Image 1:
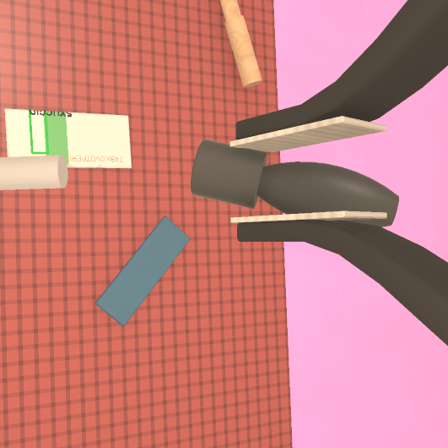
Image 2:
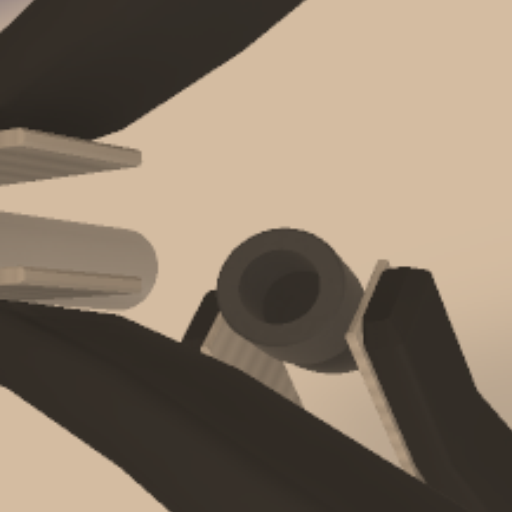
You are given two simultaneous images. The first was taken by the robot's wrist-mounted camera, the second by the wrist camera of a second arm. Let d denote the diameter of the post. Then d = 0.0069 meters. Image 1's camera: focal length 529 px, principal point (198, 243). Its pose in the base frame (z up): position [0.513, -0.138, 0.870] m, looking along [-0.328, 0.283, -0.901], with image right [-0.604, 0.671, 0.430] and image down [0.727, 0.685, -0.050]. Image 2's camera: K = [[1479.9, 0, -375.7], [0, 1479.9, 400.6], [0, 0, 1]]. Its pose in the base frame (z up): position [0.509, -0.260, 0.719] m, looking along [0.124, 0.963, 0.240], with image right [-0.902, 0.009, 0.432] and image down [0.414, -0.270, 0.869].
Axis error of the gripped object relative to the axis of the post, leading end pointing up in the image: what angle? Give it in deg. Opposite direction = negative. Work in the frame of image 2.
+8.8

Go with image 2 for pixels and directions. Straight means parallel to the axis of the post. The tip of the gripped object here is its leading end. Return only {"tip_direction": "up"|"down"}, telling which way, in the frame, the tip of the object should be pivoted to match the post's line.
{"tip_direction": "down"}

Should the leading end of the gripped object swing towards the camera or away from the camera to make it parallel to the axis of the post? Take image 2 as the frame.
away

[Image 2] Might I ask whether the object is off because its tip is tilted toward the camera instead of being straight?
Yes
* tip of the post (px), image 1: (62, 171)
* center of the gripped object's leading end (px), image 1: (198, 166)
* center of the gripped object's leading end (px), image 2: (278, 286)
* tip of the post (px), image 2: (120, 269)
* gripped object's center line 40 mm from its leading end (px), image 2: (345, 346)
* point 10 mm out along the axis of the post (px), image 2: (180, 276)
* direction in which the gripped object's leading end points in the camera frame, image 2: [-0.56, -0.11, -0.82]
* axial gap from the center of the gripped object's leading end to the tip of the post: 28.6 mm
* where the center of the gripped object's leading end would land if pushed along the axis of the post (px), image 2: (120, 269)
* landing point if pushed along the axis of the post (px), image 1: (62, 171)
